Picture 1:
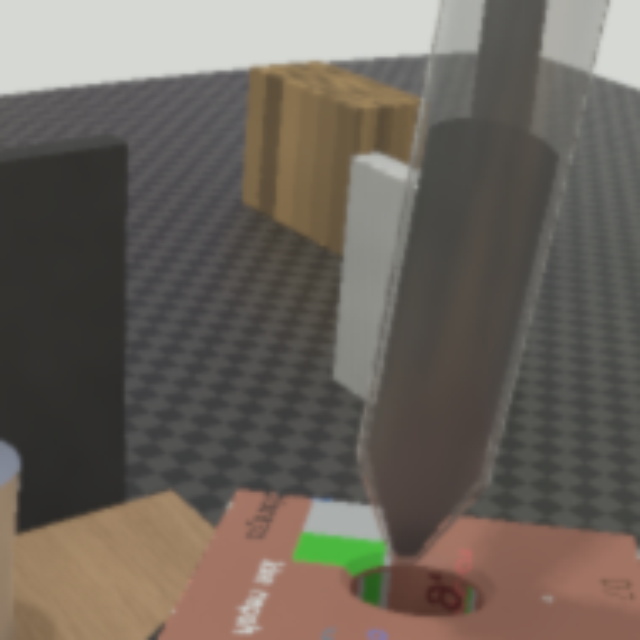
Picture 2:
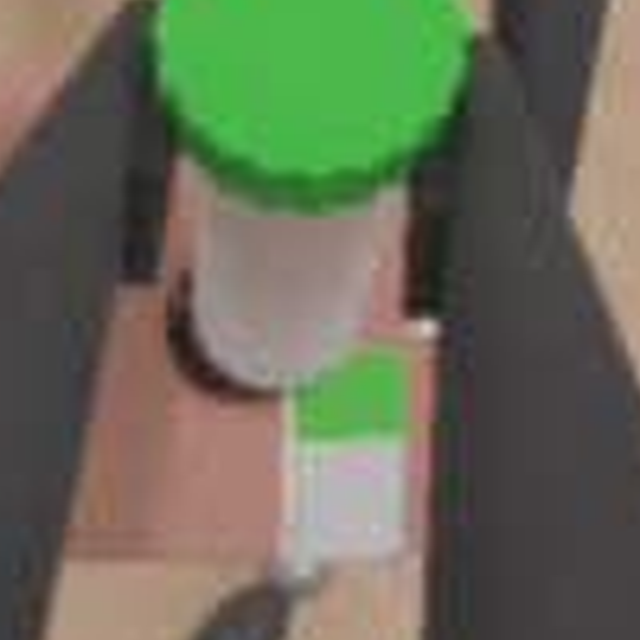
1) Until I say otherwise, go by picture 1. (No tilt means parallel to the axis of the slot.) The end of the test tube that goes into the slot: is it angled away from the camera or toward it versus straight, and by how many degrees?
Away from the camera, 18°

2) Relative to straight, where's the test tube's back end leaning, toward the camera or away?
It's leaning toward the camera.

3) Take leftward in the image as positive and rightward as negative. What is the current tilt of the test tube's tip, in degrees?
5°

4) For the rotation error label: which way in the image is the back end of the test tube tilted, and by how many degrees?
Right, 5°

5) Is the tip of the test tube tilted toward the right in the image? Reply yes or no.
no

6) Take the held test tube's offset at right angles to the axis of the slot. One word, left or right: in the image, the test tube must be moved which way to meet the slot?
right

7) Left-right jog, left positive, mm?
-1.7 mm

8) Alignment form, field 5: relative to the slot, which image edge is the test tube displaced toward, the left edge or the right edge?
Left edge
